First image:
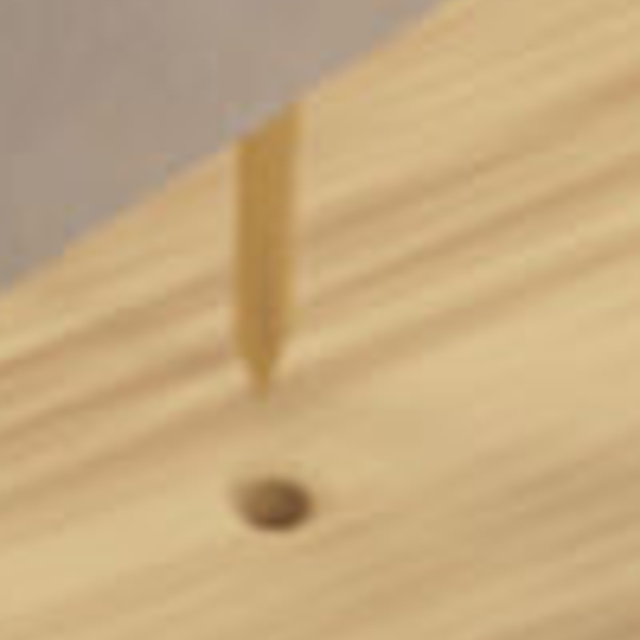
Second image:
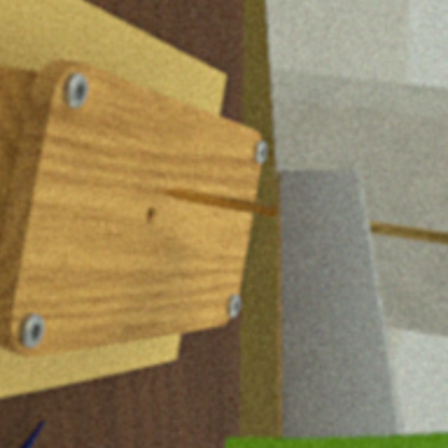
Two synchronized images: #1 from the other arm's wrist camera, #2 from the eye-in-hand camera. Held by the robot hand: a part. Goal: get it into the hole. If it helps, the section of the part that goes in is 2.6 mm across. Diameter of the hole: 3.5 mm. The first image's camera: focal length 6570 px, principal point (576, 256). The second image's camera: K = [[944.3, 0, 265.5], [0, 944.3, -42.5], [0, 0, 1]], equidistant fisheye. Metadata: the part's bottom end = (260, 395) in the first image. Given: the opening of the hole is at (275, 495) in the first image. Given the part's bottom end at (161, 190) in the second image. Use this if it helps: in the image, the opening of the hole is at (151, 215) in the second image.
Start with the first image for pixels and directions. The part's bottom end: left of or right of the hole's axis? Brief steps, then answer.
Tip at (260, 395), hole at (275, 495)
Gap along the axis ≈ 0.2 mm
Pushed straight in, it lands at (260, 398)
Its miss has a component of 18.6 px left
Scale that way ≈ 22.97 px/mm
Offset = 18.6 / 22.97 = 0.8 mm
So: Left

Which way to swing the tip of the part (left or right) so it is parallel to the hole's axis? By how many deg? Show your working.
Tip at (260, 395)
10 mm back along its center line: (265, 225)
If it were straight, that would be at (266, 225)
The difference has a component of 0.7 px left
At about 23.34 px/mm, that's 0.7 / 23.34 = 0.0 mm
Its rear end leans asin(0.0 / 10) = 0° that way
So: 0 degrees

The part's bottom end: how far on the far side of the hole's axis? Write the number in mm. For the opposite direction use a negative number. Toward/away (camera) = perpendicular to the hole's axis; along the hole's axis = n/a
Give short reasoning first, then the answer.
The first image: tip at (260, 395), hole at (275, 495)
The second image: tip at (161, 190), hole at (151, 215)
Let g be the gap along the axis, d the offset away from the first image's camera, and s the offset to the right in the first image
s ≈ -0.8 mm
In the first image it looks 4.4 mm out along the axis: 0.72 g + 0.69 d = 4.4
In the second image it looks -5.7 mm across the axis (down is positive): -0.86 d + 0.51 s = -5.7
Solving: g = 0.2 mm, d = 6.2 mm
So: +6.2
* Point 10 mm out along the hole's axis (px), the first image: (281, 325)
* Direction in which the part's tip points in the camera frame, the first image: [-0.05, 0.74, 0.67]
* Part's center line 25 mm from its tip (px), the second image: (269, 210)
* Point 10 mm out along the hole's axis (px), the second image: (193, 223)
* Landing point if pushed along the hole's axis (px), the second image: (161, 190)
